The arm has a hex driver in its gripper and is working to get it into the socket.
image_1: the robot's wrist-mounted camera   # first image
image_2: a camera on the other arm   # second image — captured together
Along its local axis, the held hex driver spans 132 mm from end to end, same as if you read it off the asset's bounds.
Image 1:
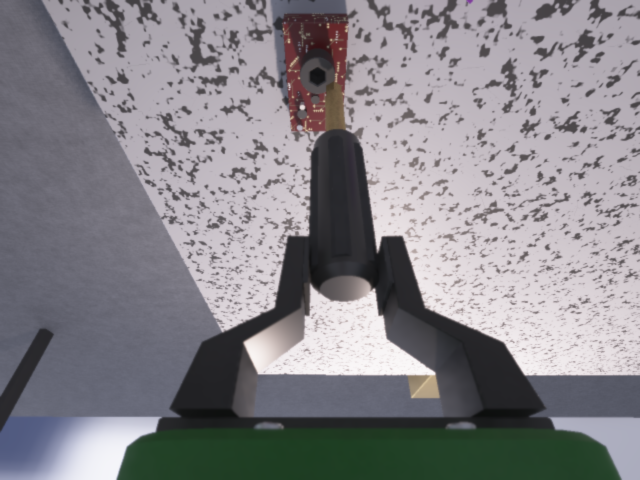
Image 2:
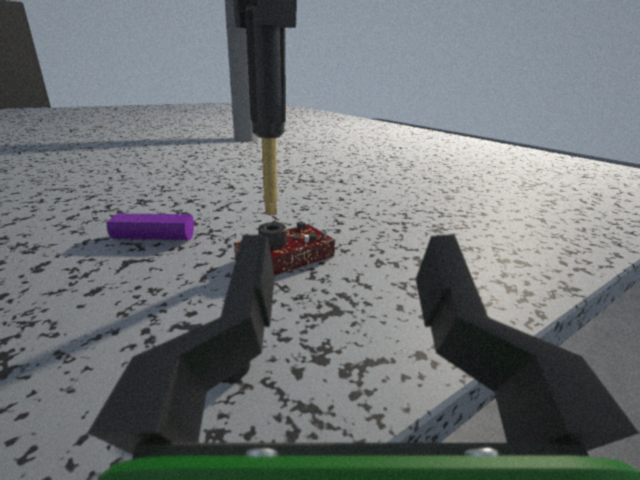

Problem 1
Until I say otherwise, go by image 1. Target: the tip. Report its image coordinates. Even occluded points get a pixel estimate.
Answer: (333,89)

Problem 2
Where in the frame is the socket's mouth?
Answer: (317,76)

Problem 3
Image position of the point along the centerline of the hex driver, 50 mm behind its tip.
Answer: (336,139)

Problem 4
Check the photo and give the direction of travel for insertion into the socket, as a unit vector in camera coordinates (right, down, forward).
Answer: [0.00, -0.77, 0.63]

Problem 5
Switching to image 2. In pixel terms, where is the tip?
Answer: (271,213)

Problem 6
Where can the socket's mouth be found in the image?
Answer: (272,227)

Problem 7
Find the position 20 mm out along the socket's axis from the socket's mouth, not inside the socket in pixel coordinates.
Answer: (271,200)

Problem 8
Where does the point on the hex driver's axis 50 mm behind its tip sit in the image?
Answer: (268,144)

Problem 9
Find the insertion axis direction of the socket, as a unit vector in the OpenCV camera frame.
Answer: [-0.03, 0.90, 0.43]

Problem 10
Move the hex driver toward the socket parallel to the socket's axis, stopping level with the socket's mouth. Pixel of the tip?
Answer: (271,221)

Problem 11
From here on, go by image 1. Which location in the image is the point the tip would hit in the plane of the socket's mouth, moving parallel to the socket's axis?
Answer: (333,84)

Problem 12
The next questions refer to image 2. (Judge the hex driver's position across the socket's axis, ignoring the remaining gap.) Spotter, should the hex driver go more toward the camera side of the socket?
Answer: Yes

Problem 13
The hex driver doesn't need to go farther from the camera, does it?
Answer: No, it doesn't.

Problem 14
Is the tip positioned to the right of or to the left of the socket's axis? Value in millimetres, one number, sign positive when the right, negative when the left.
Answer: -1
